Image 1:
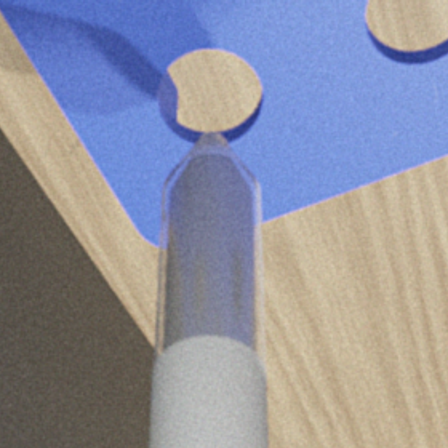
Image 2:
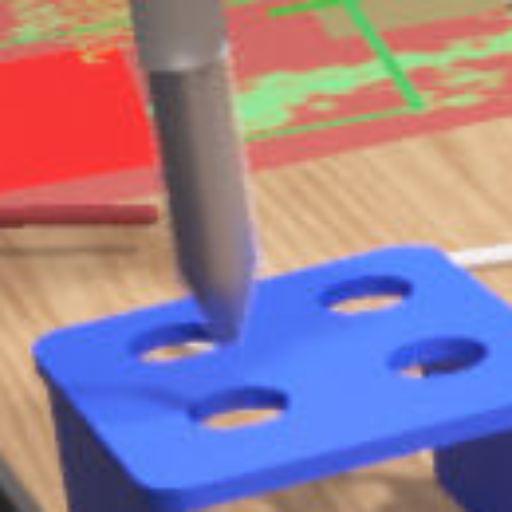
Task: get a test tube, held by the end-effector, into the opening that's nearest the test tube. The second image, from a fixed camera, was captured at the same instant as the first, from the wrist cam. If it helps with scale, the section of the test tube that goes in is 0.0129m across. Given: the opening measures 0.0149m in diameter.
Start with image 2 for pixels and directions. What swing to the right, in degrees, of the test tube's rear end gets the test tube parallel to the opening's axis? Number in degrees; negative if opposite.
0

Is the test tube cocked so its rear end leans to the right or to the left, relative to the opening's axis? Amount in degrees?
0°

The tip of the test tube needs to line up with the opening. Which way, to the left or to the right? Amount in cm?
0.0 cm
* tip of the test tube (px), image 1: (211, 141)
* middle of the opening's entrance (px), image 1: (210, 99)
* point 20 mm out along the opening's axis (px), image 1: (210, 191)
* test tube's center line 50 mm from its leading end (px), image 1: (209, 422)
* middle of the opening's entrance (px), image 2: (238, 407)
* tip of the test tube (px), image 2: (230, 345)
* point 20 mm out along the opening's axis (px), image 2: (218, 276)
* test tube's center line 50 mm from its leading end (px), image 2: (177, 10)
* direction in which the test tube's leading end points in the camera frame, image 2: [0.15, 0.96, 0.23]
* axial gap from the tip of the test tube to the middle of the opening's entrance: 0.9 cm
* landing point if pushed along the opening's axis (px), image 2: (239, 407)
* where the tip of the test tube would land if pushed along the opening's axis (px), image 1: (211, 99)

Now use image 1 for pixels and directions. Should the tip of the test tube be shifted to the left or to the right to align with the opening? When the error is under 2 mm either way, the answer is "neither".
neither
